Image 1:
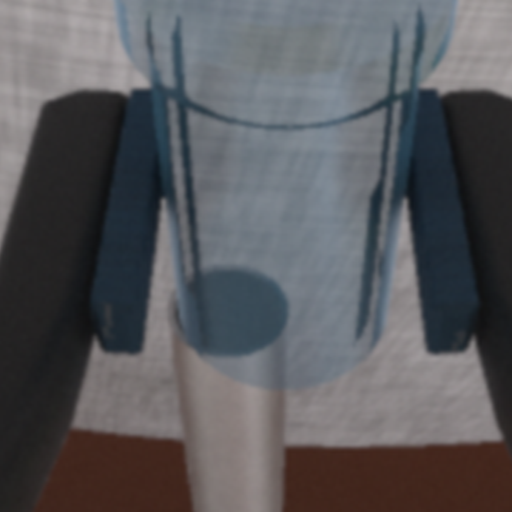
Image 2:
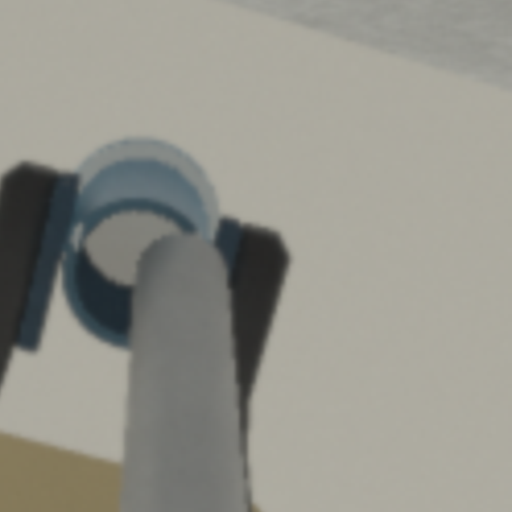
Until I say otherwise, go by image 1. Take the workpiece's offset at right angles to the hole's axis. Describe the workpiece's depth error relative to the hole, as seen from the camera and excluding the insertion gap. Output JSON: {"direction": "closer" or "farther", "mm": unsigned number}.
{"direction": "farther", "mm": 1}
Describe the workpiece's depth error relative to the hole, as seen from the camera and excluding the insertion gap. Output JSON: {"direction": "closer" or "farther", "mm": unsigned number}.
{"direction": "farther", "mm": 1}
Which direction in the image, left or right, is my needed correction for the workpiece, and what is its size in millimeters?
Right, 4 mm
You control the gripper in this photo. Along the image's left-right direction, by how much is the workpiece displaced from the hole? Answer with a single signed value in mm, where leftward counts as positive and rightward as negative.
+4 mm
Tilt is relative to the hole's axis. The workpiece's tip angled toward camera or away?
away
